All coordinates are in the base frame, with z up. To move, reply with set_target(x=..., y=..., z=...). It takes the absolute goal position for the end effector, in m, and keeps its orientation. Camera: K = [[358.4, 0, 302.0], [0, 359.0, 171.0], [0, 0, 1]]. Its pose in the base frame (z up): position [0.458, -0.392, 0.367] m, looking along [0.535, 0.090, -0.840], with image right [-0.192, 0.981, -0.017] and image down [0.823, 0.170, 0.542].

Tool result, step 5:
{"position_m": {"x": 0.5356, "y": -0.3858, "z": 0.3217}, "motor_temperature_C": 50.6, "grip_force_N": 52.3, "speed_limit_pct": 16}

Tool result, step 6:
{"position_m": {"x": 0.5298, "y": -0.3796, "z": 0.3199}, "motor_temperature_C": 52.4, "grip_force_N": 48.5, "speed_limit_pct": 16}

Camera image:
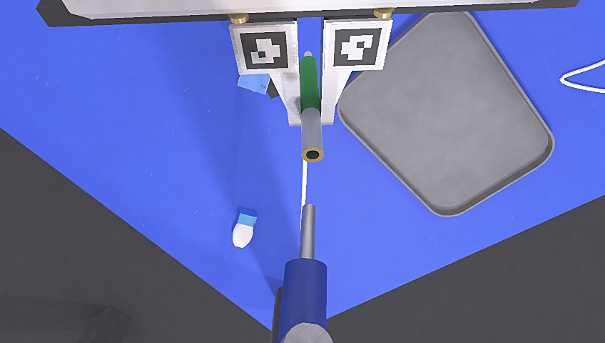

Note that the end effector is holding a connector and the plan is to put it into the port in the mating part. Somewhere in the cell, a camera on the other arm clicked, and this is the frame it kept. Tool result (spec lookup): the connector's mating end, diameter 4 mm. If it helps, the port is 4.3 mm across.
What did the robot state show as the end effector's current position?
{"x": 0.5298, "y": -0.3796, "z": 0.3199}
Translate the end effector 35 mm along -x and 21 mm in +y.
set_target(x=0.4948, y=-0.3586, z=0.3199)
